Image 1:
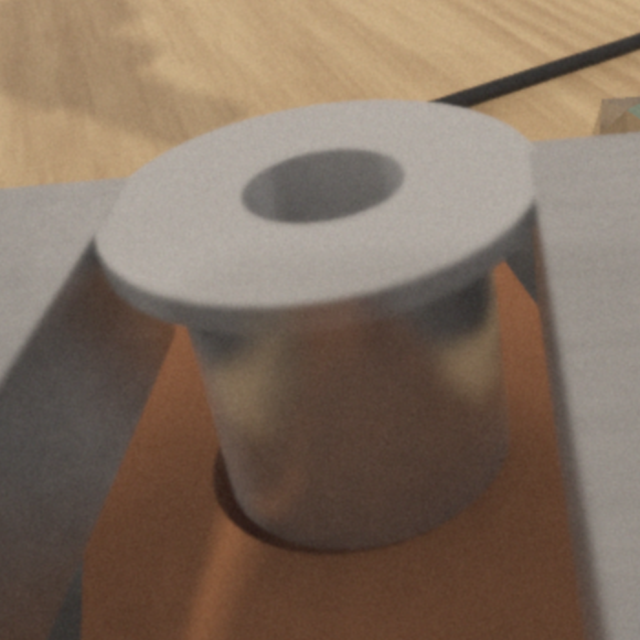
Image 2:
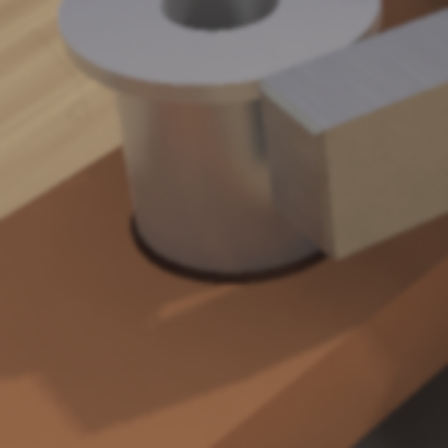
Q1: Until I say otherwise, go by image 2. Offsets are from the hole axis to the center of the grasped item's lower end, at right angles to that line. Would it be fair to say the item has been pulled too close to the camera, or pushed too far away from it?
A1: pushed
